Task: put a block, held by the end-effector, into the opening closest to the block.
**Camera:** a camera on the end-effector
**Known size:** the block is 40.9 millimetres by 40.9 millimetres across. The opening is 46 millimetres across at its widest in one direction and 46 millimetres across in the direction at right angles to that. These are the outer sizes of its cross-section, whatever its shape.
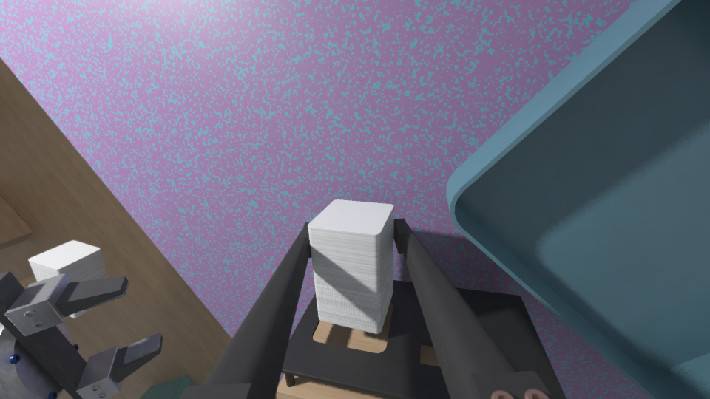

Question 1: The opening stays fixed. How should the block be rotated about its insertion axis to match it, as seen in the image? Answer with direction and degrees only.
counterclockwise 4.5 degrees

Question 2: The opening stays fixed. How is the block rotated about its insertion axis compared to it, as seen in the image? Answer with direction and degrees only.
clockwise 4.5 degrees
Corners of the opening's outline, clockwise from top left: (333, 290), (394, 298), (385, 354), (309, 340)
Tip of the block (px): (357, 304)

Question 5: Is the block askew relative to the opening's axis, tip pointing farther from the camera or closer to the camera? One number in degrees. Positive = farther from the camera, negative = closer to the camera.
0.3

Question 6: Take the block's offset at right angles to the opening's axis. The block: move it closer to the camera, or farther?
Closer

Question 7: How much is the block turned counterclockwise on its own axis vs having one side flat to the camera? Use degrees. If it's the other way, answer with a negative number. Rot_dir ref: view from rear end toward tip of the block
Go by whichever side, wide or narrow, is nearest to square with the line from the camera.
-19.9
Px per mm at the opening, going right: 1.5

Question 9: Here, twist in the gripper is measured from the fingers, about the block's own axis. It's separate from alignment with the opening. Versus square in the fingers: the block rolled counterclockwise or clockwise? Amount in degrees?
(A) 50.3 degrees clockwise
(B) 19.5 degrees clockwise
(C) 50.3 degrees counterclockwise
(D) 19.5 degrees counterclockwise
B
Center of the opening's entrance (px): (355, 317)
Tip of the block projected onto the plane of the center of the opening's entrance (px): (358, 310)
